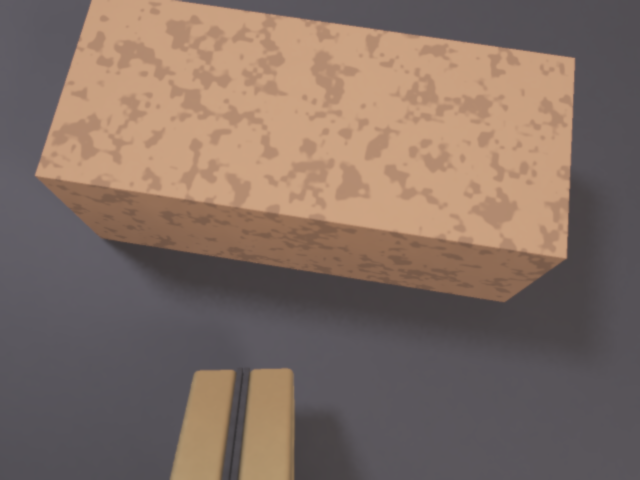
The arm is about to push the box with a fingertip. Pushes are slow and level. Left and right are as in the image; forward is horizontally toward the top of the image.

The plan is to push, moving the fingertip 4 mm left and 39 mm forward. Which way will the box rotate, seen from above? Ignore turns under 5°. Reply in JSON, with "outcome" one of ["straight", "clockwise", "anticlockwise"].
{"outcome": "clockwise"}
